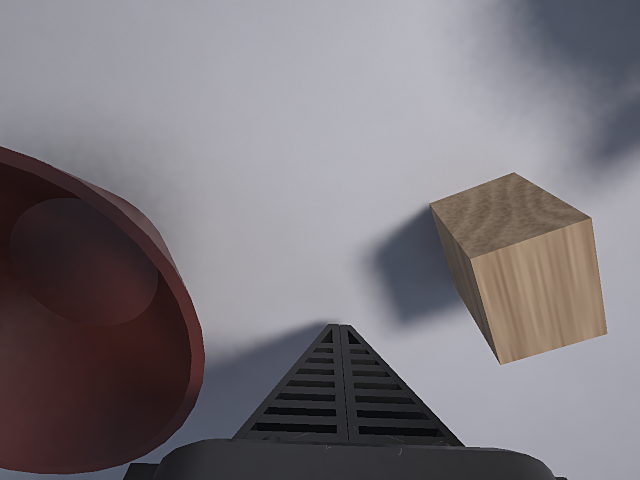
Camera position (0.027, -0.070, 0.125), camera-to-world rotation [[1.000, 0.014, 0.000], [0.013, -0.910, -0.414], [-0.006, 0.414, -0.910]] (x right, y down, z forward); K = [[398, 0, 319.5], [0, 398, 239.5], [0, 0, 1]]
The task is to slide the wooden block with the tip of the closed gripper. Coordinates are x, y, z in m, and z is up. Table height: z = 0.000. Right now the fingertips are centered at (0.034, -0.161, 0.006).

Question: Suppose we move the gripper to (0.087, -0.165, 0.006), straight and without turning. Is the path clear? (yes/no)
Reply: yes
